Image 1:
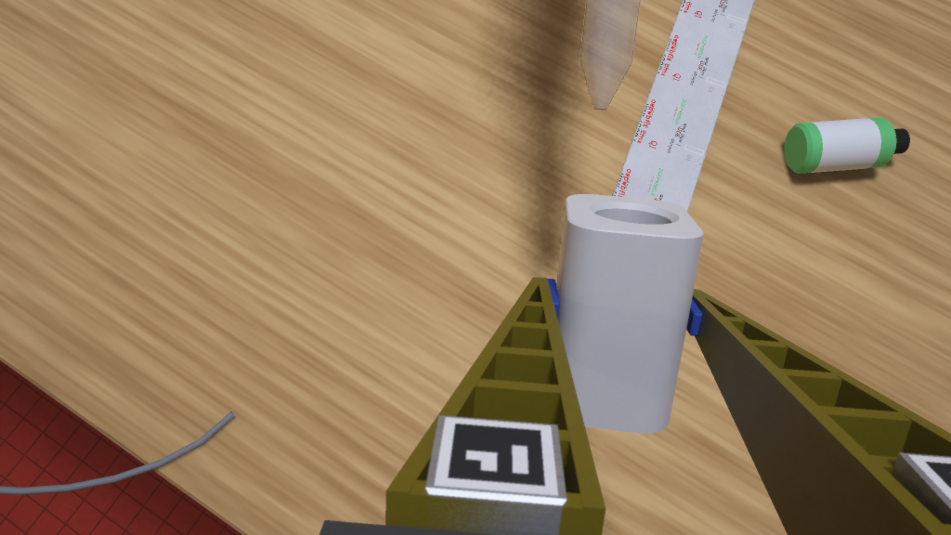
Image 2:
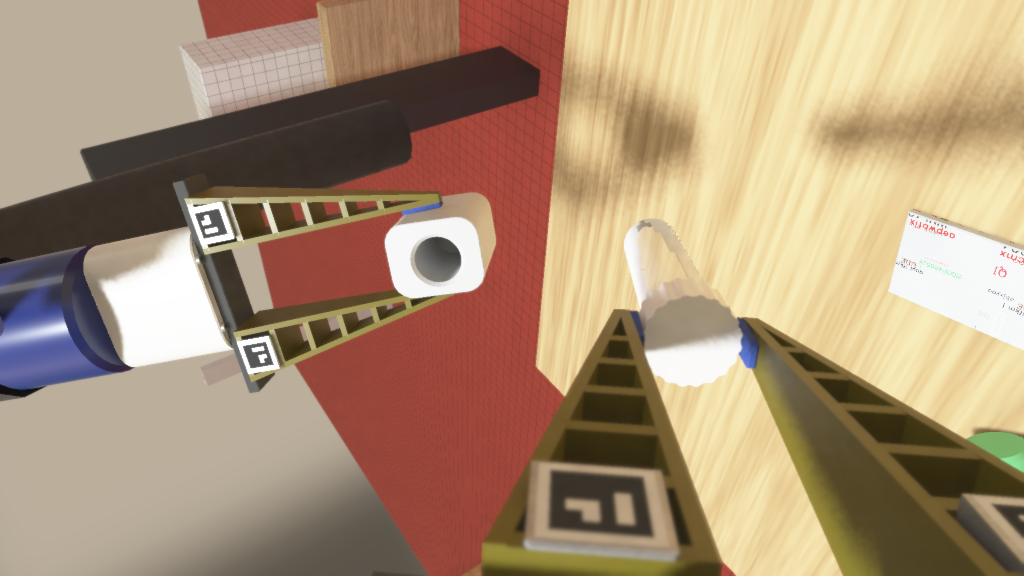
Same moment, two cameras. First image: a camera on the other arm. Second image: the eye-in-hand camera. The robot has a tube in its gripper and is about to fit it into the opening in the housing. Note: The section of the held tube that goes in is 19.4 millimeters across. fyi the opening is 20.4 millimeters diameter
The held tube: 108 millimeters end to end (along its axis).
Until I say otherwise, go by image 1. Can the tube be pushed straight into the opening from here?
No. Move the tube 1.4 cm to the right and 8.6 cm toward the viewer. Then guide it straight in.
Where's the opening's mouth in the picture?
(633, 212)
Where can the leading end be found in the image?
(600, 109)
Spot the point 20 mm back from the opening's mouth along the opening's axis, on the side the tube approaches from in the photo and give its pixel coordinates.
(644, 136)
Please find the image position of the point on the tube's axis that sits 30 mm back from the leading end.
(610, 25)
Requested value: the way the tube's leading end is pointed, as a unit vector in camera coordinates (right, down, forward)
[-0.06, 0.94, 0.33]
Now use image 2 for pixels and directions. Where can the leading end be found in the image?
(646, 232)
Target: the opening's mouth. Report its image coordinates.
(437, 260)
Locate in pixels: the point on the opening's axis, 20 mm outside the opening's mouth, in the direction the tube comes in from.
(428, 274)
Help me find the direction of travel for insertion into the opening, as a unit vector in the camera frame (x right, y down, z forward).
[0.07, -0.32, 0.94]
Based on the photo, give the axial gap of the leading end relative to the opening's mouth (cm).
1.9 cm
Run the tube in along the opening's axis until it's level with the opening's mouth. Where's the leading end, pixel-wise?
(641, 221)
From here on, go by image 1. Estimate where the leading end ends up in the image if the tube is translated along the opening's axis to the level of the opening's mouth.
(593, 158)
